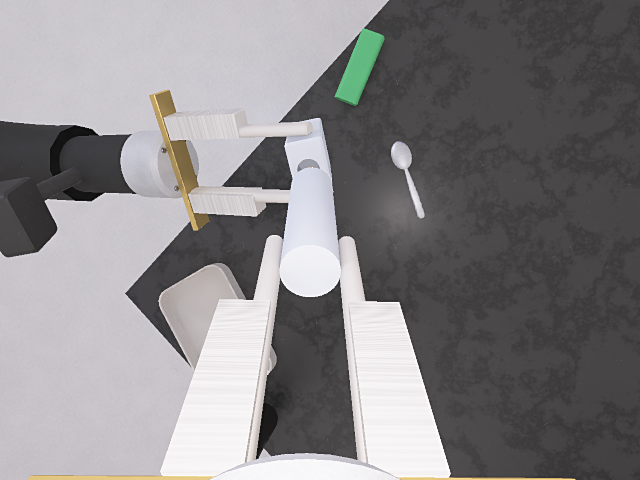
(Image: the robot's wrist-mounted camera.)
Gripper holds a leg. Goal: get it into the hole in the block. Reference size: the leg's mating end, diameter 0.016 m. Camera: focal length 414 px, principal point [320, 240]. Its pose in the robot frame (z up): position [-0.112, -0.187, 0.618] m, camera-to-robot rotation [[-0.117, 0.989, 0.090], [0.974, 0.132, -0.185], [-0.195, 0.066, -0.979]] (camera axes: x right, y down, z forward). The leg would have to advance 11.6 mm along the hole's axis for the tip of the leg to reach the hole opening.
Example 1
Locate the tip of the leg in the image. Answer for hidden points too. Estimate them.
[311, 177]

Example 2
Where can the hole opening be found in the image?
[308, 169]

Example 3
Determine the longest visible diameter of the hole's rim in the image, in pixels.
23

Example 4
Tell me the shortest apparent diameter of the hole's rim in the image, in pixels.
22

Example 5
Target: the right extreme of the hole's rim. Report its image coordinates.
[320, 170]

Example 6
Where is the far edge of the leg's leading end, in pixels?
[311, 186]

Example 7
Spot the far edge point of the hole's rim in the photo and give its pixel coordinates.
[308, 180]

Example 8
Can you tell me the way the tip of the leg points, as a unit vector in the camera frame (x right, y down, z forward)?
[-0.01, -0.47, 0.88]

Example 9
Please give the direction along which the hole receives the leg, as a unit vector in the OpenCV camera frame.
[-0.01, -0.47, 0.88]

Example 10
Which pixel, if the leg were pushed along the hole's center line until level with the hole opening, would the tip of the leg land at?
[312, 171]

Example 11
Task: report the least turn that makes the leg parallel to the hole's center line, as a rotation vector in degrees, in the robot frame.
[0, 0, 0]

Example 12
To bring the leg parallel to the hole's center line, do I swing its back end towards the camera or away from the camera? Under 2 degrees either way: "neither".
neither

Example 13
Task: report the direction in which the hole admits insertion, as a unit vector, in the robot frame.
[-0.38, -0.24, -0.89]

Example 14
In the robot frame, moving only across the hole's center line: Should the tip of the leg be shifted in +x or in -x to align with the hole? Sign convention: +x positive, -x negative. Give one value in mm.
-0.9

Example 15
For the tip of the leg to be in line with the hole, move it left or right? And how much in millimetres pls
2.5 mm left

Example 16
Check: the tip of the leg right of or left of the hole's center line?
Right
